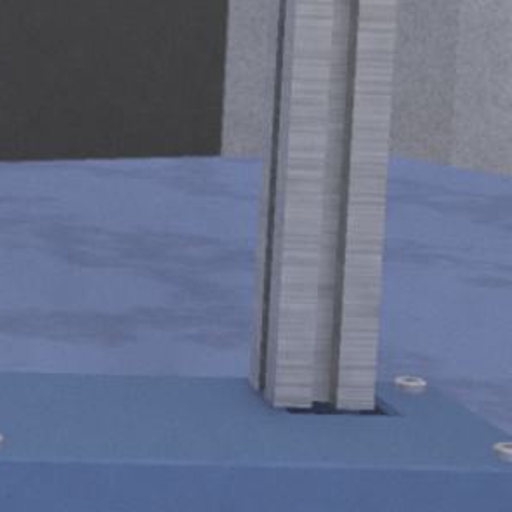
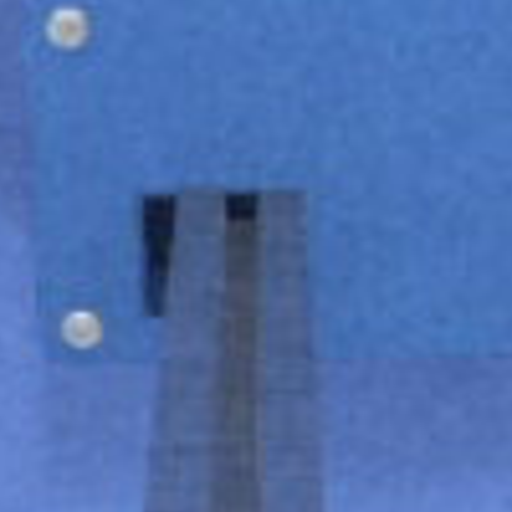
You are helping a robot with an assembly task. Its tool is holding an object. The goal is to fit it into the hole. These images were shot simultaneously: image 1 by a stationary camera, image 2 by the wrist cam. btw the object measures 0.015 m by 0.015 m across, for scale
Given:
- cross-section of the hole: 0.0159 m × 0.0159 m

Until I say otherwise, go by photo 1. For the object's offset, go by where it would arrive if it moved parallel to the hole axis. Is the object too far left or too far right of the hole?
left
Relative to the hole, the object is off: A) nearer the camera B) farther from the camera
A
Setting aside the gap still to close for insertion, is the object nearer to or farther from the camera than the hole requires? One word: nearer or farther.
nearer
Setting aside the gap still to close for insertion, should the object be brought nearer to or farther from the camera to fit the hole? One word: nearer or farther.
farther
